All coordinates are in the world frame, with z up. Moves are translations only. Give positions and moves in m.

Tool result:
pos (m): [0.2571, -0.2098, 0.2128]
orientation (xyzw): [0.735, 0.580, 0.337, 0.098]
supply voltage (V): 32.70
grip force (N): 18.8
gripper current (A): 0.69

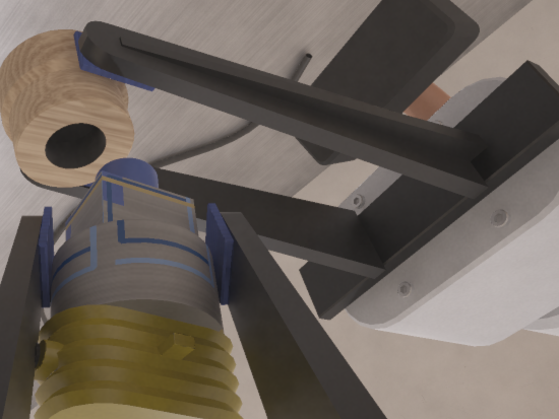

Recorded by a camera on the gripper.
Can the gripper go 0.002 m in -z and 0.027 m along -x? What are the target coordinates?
[0.2301, -0.2098, 0.2108]
